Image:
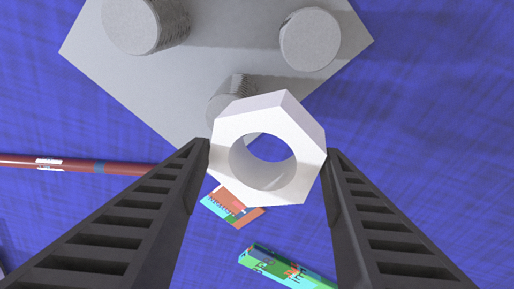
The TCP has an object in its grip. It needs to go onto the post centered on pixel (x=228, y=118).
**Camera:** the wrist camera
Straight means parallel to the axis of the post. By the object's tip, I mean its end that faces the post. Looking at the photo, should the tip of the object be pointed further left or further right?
It should be pointed further left.
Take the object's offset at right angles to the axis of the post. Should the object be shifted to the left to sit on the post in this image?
Yes
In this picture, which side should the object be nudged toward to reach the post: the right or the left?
It should be nudged toward the left.
